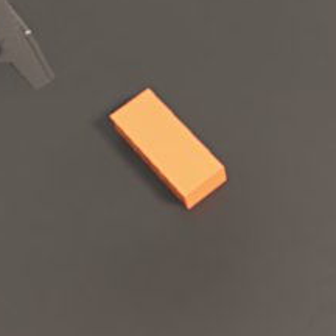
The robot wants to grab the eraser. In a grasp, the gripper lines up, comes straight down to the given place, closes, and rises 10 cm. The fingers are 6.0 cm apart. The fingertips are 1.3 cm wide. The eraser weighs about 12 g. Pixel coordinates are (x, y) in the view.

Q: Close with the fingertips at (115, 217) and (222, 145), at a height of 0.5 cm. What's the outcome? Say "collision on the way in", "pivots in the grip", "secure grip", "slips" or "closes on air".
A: secure grip
